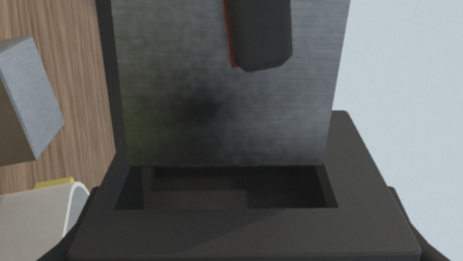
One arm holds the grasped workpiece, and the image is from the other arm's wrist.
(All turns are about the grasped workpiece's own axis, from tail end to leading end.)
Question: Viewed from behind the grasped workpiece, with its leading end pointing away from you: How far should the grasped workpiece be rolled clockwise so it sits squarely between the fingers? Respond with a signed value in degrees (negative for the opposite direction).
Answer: -10
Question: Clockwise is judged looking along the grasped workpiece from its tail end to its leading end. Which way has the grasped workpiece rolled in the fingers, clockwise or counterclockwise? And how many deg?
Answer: 10° clockwise
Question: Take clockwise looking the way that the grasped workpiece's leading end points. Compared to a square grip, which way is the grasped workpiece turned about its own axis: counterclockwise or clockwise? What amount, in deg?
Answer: 10° clockwise
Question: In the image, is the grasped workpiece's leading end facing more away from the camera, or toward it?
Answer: away
